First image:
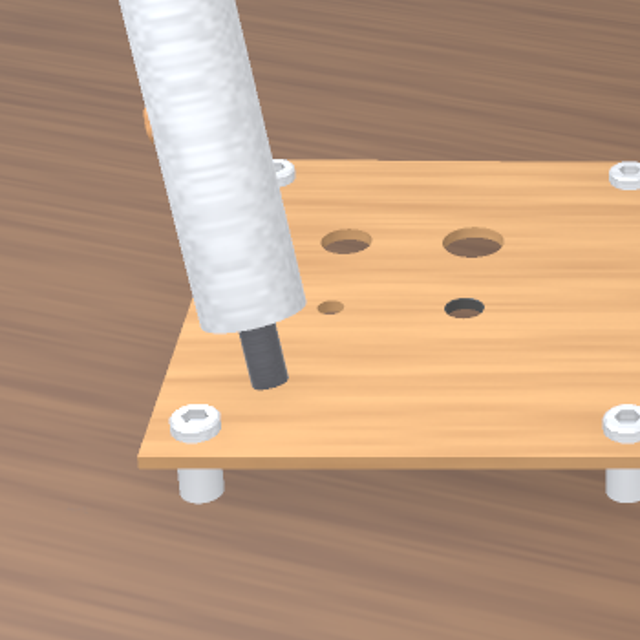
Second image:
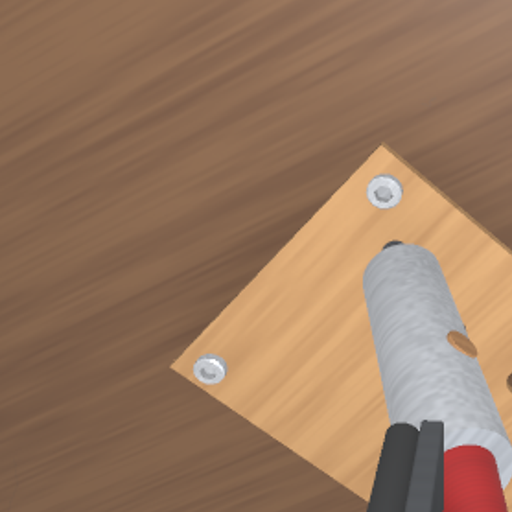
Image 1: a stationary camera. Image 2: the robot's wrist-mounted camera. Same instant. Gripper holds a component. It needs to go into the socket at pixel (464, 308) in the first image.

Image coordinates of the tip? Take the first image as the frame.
(270, 383)
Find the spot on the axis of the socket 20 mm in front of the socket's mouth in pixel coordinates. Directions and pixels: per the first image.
(459, 167)
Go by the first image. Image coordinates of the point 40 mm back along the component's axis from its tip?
(190, 54)
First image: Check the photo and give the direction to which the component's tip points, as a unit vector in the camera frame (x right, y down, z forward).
[0.17, 0.96, 0.24]
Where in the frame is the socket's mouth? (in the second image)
(396, 383)
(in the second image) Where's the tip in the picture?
(394, 251)
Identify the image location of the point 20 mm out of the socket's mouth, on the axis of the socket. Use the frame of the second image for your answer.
(374, 469)
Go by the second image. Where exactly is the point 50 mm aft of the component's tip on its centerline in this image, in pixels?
(464, 486)
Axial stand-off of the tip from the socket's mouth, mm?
1 mm
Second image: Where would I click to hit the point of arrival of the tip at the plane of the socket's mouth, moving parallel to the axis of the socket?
(394, 248)
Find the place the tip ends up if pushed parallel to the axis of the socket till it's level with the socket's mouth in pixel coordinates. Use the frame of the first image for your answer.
(271, 388)
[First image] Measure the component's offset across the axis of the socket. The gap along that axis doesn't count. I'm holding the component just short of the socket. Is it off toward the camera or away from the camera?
It's off toward the camera.
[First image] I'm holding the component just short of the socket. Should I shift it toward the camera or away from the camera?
I should shift it away from the camera.
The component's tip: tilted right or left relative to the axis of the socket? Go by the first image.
right
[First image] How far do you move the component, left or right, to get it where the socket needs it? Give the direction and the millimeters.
24 mm right
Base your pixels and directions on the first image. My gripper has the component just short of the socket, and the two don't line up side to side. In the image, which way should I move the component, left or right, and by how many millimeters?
Right, 24 mm
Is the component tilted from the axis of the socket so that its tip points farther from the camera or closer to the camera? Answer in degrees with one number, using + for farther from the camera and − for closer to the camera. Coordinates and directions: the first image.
-15.4
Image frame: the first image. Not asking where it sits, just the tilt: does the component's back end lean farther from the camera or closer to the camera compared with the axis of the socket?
farther
